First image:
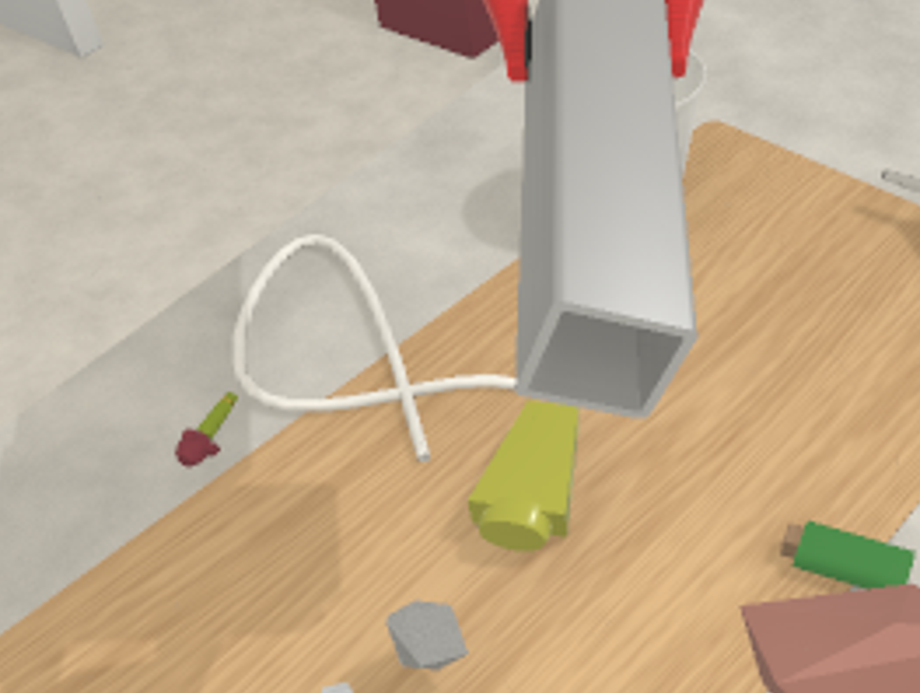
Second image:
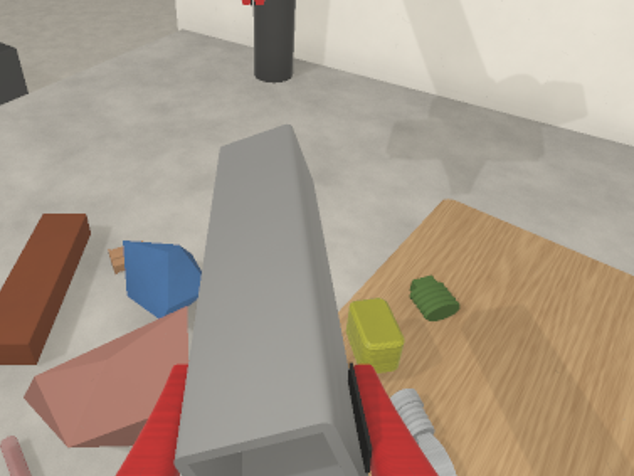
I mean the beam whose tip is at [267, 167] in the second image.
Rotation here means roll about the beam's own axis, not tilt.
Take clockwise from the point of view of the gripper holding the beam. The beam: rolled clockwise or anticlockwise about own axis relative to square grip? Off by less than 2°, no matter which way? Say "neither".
Anticlockwise
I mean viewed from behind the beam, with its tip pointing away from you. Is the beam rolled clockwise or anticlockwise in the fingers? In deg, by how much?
Anticlockwise, 21°
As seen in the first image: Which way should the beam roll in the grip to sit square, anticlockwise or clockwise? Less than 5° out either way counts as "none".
Anticlockwise
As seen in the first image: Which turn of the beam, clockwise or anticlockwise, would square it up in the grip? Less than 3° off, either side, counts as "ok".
Anticlockwise
